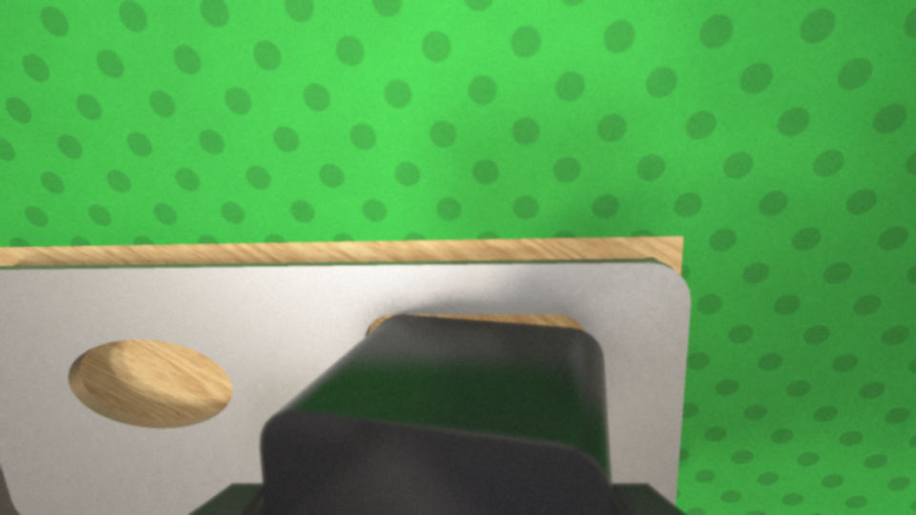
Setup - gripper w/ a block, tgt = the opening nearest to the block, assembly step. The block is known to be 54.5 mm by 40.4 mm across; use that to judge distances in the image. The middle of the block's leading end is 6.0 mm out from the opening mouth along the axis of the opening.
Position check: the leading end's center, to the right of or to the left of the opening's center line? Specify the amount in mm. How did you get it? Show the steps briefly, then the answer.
Leading end at (483, 400), opening at (475, 390)
Gap along the axis ≈ 6.0 mm
Pushed straight in, it lands at (485, 387)
Its miss has a component of 9.3 px to the right
Scale that way ≈ 3.98 px/mm
Offset = 9.3 / 3.98 = 2.3 mm
So: Right, 2.3 mm
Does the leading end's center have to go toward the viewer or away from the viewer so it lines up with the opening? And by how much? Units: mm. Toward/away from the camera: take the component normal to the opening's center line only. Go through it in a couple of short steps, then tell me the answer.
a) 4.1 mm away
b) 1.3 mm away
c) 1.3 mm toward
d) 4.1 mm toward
Leading end at (483, 400), opening at (475, 390)
Gap along the axis ≈ 6.0 mm
Pushed straight in, it lands at (485, 387)
Its miss has a component of 4.7 px toward the viewer
Scale that way ≈ 3.56 px/mm
Offset = 4.7 / 3.56 = 1.3 mm
So: b
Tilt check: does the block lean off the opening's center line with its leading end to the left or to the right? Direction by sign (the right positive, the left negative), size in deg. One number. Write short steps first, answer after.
Leading end at (483, 400)
30 mm back along its center line: (452, 473)
If it were straight, that would be at (473, 484)
The difference has a component of 22.0 px to the left
At about 5.39 px/mm, that's 22.0 / 5.39 = 4.1 mm
Its rear end leans asin(4.1 / 30) = 8° that way, so its leading end points to the right
So: 8
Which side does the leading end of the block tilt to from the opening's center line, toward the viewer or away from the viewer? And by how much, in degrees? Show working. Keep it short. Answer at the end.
Leading end at (483, 400)
30 mm back along its center line: (452, 473)
If it were straight, that would be at (473, 484)
The difference has a component of 5.3 px toward the viewer
At about 4.56 px/mm, that's 5.3 / 4.56 = 1.2 mm
Its rear end leans asin(1.2 / 30) = 2° that way, so its leading end points away from the viewer
So: Away, 2°
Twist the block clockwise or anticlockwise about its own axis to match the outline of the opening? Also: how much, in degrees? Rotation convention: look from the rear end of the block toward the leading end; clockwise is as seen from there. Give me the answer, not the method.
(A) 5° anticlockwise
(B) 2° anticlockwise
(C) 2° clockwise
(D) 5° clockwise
B
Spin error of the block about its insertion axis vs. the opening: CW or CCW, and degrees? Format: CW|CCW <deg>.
CW 2
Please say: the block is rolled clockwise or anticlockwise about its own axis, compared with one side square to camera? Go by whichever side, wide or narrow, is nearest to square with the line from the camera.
Anticlockwise
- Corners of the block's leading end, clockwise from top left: (375, 311), (606, 329), (596, 491), (380, 459)
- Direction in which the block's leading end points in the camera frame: [0.24, -0.20, 0.95]
